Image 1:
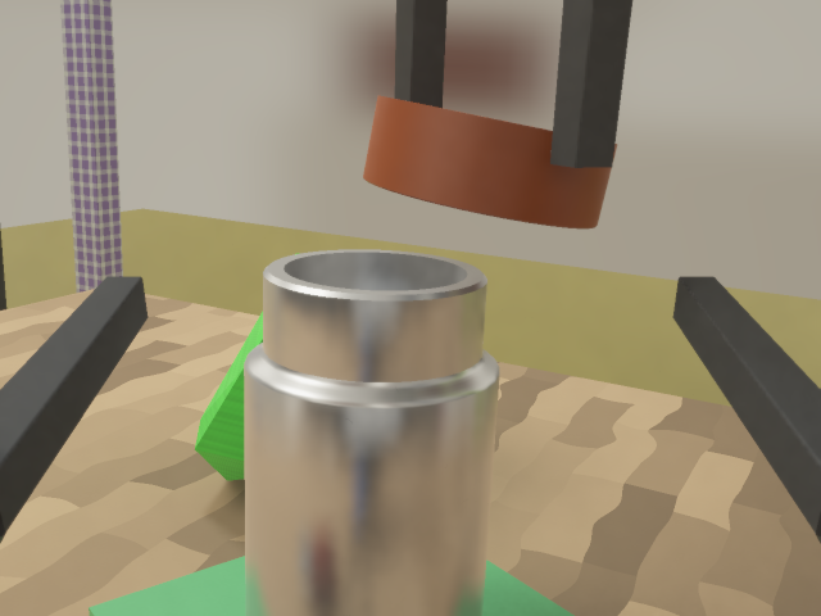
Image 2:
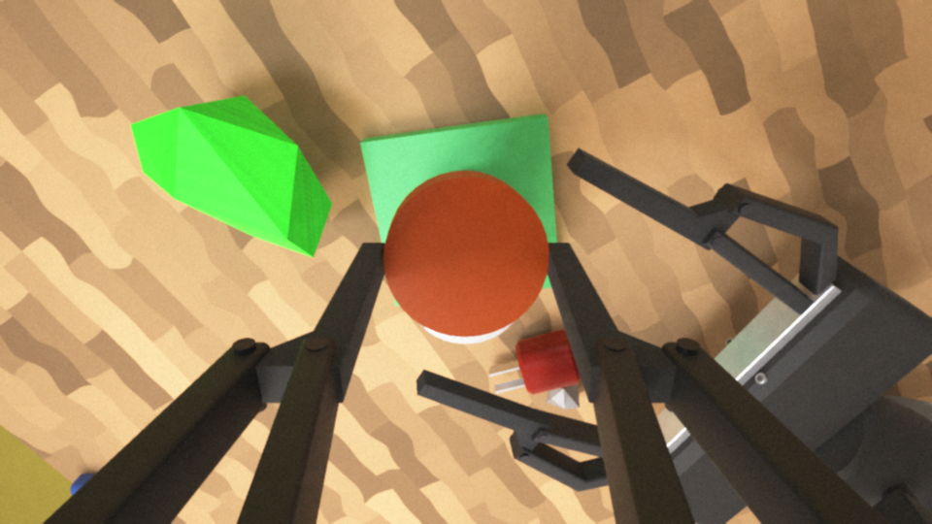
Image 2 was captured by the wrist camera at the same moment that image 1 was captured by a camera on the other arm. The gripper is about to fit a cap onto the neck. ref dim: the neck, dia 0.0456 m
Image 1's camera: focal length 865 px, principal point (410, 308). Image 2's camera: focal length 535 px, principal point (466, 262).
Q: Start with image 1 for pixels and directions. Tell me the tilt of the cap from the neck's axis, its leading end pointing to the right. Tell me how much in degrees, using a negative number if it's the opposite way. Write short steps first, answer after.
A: Leading end at (479, 200)
10 mm back along its center line: (489, 154)
If it were straight, that would be at (482, 153)
The difference has a component of 7.2 px to the right
At about 4.7 px/mm, that's 7.2 / 4.7 = 1.5 mm
Its tail end leans asin(1.5 / 10) = 9° that way, so its leading end points to the left
Final answer: -9

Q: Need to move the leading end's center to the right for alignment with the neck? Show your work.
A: Leading end at (479, 200), neck at (376, 269)
Gap along the axis ≈ 13.2 mm
Pushed straight on, it lands at (475, 260)
Its miss has a component of 98.8 px to the right
Scale that way ≈ 4.72 px/mm
Offset = 98.8 / 4.72 = 20.9 mm
Final answer: No

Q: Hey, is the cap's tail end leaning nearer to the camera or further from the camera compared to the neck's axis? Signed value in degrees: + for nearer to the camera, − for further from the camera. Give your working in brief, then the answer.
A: If it were straight, the cap would be seen about 83° from end-on
It's seen about 85° from end-on
Its tail end leans 85 - 83 = 2° further from the camera, so its leading end points nearer to the camera
Final answer: -2

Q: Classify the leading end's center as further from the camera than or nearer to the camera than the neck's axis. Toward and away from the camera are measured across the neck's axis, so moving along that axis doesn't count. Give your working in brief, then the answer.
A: Image 1: leading end at (479, 200), neck at (376, 269)
Image 2: leading end at (463, 246), neck at (465, 294)
Let g be the gap along the axis, d the offset away from image 1's camera, and s the offset to the right in image 1
s ≈ 20.9 mm
In image 1 it looks 15.6 mm out along the axis: 0.98 g + 0.21 d - 0.01 s = 15.6
In image 2 it looks -0.8 mm across the axis (right is positive): -0.84 d + 0.54 s = -0.8
Solving: g = 13.0 mm, d = 14.4 mm
Final answer: Further
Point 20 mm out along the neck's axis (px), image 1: (379, 170)
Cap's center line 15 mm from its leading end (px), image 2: (466, 258)
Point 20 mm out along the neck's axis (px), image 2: (465, 321)
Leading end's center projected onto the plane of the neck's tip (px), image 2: (463, 232)
